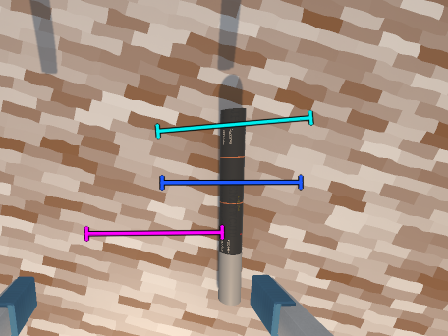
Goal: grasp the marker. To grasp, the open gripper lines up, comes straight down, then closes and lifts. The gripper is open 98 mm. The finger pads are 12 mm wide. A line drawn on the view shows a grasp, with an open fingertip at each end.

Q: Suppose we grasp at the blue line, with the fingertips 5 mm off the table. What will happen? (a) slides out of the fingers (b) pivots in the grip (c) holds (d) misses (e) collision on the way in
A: c
